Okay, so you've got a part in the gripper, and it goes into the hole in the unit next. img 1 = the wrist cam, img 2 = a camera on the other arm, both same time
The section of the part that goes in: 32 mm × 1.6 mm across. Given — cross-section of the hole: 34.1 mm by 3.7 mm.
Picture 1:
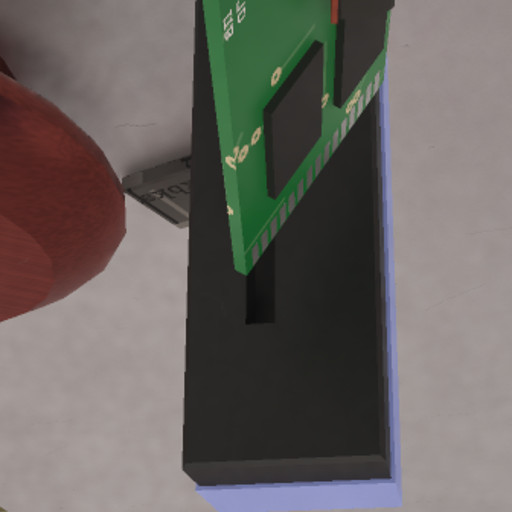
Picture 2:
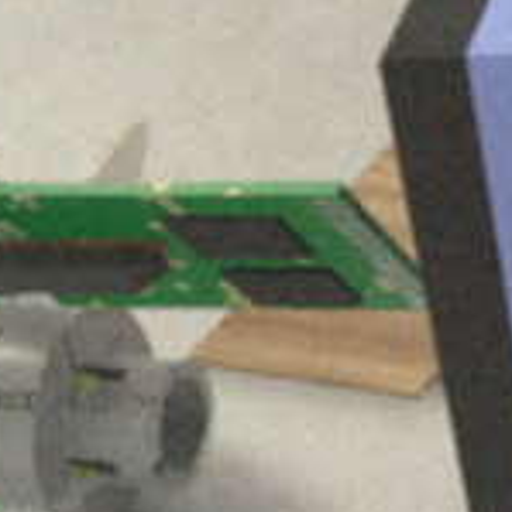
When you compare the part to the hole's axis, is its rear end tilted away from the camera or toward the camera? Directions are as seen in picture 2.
away

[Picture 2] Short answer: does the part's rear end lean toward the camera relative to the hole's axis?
no

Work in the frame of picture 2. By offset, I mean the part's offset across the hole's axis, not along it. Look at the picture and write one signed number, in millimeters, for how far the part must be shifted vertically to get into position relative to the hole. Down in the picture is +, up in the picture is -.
+5.1 mm

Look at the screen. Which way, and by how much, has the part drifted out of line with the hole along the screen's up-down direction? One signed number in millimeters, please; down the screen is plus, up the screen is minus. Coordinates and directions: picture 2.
-5.1 mm

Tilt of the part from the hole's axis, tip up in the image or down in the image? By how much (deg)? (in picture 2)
1° down

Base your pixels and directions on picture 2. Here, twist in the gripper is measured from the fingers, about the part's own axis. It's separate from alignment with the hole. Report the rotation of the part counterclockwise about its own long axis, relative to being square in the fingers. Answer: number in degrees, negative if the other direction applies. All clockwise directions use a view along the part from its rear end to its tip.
-31

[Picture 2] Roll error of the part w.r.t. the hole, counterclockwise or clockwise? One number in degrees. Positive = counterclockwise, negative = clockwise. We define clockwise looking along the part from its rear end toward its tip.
-31

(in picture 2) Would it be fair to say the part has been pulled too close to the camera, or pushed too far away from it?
pushed

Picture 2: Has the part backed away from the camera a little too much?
Yes
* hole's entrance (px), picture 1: (261, 199)
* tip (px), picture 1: (312, 173)
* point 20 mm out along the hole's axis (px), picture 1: (228, 113)
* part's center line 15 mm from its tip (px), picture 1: (313, 92)
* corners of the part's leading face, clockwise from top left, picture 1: (372, 77), (383, 82), (246, 276), (235, 270)
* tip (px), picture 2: (398, 250)
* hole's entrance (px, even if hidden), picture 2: (449, 292)
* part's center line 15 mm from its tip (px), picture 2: (282, 249)
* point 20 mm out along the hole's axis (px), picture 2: (278, 294)
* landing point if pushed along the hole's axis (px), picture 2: (461, 249)
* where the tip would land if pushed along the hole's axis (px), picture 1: (320, 202)
